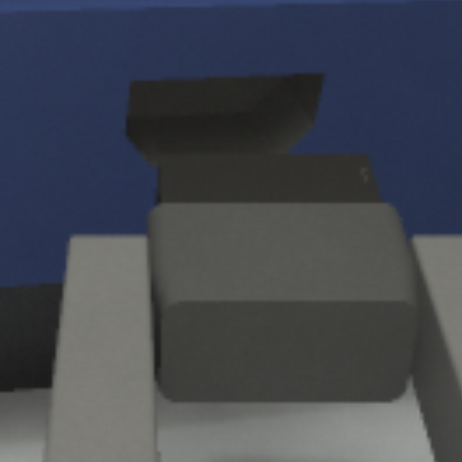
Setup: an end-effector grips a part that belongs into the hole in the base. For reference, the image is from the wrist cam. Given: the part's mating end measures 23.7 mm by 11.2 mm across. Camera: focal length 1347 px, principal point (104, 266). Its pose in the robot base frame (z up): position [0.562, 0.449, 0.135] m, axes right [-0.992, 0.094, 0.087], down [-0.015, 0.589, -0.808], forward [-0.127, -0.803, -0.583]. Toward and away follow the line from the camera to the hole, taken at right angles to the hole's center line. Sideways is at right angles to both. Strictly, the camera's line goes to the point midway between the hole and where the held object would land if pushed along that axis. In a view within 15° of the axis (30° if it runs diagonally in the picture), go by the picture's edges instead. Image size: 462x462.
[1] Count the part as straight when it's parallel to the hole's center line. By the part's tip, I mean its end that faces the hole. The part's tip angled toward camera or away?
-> away
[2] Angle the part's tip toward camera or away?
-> toward
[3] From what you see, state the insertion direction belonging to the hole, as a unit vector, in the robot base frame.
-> [0.15, -0.99, 0.00]
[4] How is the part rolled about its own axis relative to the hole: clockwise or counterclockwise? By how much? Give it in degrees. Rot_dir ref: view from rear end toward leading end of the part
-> counterclockwise, 5°
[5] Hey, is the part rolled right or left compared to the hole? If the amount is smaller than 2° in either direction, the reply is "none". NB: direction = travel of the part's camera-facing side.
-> left
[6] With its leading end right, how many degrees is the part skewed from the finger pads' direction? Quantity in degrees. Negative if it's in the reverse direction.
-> 0
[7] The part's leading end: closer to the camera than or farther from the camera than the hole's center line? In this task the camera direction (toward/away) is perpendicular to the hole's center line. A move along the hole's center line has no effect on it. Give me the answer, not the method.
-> farther
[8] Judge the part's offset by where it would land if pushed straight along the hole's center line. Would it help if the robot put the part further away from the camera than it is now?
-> No
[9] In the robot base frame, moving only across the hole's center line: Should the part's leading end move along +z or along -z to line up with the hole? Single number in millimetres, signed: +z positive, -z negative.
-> +2.4
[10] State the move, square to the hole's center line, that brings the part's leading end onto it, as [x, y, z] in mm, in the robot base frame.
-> [0.6, 0.1, 2.4]
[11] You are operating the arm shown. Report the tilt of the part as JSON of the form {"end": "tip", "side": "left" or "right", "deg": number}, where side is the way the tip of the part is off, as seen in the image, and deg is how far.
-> {"end": "tip", "side": "right", "deg": 11}
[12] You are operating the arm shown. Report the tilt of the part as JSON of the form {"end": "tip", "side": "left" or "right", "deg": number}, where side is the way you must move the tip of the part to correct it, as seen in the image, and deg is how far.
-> {"end": "tip", "side": "left", "deg": 11}
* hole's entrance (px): (222, 120)
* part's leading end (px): (259, 194)
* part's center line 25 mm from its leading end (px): (282, 327)
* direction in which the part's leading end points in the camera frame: [0.00, -0.58, 0.82]
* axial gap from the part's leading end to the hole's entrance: 12.8 mm
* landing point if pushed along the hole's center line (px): (224, 137)
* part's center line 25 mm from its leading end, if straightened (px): (340, 328)
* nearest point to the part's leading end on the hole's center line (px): (257, 176)
